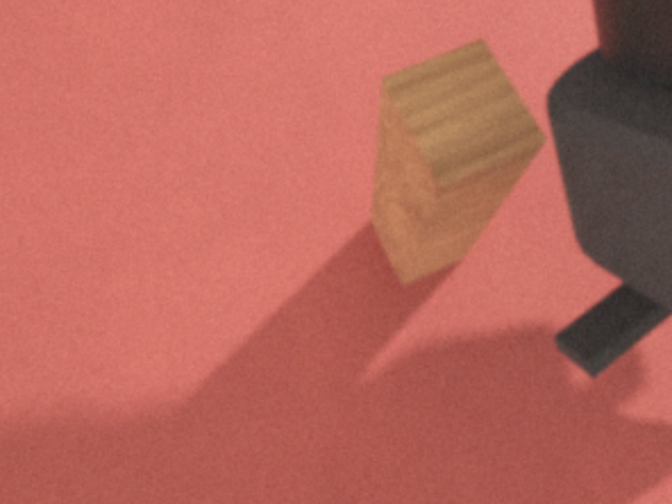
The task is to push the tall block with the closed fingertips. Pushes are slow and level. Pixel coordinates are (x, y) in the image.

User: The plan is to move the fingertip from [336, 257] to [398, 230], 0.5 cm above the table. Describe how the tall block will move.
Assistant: It slides, and turns clockwise by about 25° (seen from above).
